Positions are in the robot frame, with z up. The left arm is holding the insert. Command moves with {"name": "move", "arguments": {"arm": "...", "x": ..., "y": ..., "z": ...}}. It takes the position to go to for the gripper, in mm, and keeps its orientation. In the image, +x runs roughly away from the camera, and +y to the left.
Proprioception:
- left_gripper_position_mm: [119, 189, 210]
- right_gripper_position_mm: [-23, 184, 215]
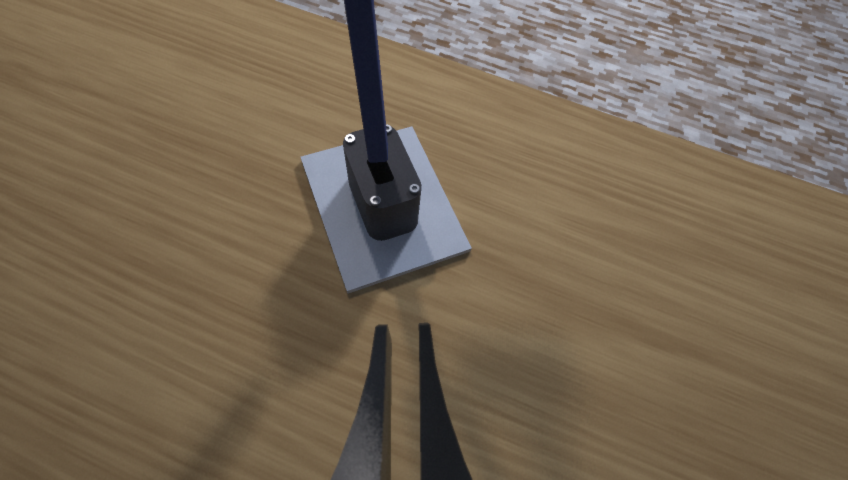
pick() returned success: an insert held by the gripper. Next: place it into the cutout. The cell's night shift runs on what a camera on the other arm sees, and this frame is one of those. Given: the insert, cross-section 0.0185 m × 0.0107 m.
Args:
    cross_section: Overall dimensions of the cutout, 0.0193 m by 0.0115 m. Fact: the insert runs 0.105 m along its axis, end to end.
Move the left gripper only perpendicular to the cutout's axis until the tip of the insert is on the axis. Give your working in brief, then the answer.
Now at [119, 189, 210]
Move by [0, -1, 0]
x: 119 + 0 = 119
y: 189 - 1 = 188
z: 210 + 0 = 210
Final answer: {"name": "move", "arguments": {"arm": "left", "x": 119, "y": 188, "z": 210}}
